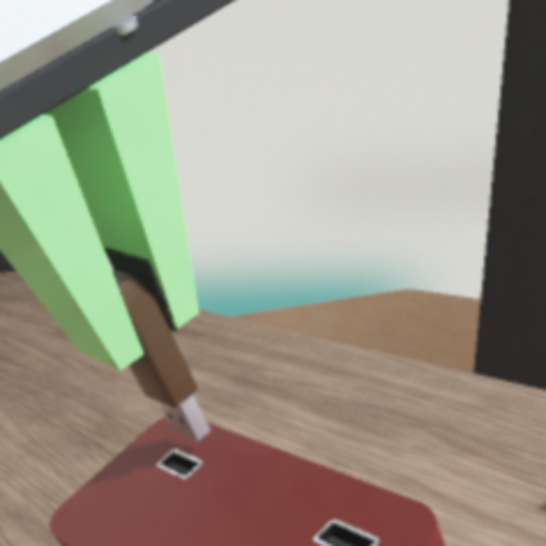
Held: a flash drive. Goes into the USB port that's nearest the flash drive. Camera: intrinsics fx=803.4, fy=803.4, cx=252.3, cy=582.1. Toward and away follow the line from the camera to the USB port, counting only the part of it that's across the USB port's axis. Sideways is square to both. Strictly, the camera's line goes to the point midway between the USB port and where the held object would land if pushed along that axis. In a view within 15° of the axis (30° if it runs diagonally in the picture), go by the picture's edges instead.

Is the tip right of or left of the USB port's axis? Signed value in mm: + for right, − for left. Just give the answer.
7.0
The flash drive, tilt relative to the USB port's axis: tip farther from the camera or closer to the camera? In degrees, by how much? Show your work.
If it were straight, the flash drive would be seen about 60° from end-on
It's seen about 59° from end-on
Its tail end leans 60 - 59 = 1° closer to the camera, so its tip points farther from the camera
=> farther, 1°
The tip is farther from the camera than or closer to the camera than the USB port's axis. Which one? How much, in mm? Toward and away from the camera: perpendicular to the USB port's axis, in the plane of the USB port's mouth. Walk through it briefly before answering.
Tip at (191, 430), USB port at (179, 463)
Gap along the axis ≈ 5.0 mm
Pushed straight in, it lands at (199, 445)
Its miss has a component of 5.3 px farther from the camera
Scale that way ≈ 2.04 px/mm
Offset = 5.3 / 2.04 = 2.6 mm
=> farther, 2.6 mm
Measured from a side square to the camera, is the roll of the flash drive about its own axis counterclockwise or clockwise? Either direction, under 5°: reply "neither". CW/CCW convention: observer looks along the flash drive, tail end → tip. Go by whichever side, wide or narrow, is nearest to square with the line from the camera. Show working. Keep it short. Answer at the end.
Across its tip, its midline runs from (185, 435) to (197, 424)
Square to the camera, that would run from (183, 434) to (199, 426)
So it's rolled about 23° counterclockwise
=> counterclockwise
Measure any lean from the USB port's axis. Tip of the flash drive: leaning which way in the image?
Left
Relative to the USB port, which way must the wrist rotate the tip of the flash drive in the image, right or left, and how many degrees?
Right, 3 degrees
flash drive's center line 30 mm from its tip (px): (139, 329)
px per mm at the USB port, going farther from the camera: 2.1
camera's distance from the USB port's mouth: 21.0 cm
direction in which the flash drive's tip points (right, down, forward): [0.35, 0.64, 0.68]
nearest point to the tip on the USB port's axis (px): (170, 449)
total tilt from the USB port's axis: 3°
